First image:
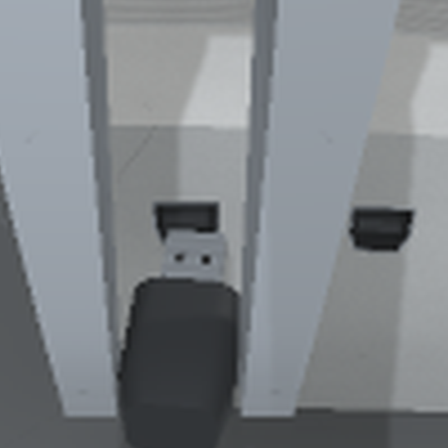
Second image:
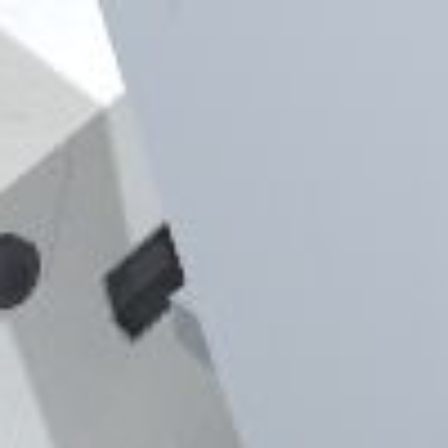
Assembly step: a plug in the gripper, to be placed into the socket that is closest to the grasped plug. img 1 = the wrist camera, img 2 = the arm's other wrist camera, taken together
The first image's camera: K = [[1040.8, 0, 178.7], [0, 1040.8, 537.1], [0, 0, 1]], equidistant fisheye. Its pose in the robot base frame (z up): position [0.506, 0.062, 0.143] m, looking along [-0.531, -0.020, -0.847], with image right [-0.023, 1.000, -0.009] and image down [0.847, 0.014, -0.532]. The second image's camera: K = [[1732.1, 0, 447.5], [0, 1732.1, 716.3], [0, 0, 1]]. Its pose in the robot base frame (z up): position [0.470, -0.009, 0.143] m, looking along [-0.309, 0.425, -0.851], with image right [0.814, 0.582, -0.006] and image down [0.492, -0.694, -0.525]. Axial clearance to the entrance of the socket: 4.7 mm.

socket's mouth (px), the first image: (186, 224)
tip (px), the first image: (197, 250)
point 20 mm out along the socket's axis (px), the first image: (183, 323)
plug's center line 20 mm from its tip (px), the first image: (181, 353)
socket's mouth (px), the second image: (149, 282)
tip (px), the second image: (208, 302)
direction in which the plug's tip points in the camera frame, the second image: [-0.76, -0.55, 0.35]
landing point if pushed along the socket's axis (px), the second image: (164, 278)
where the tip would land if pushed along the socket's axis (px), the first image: (197, 228)
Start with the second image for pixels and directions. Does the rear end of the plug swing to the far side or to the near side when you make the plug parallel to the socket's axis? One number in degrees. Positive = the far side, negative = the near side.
3
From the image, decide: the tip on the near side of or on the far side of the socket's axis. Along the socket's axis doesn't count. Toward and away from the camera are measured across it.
far side
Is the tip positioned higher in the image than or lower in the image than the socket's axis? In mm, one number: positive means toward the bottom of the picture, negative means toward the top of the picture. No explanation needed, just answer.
-0.8
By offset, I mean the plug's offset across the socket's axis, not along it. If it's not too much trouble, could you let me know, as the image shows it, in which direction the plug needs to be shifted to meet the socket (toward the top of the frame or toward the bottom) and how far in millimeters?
Toward the bottom of the frame, 0.8 mm
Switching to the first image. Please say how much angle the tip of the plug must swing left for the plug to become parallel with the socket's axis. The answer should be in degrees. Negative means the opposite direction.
5
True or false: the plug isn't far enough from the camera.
False
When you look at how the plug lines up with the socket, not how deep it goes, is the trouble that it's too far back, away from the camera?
Yes
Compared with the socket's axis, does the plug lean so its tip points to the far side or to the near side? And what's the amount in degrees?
0°
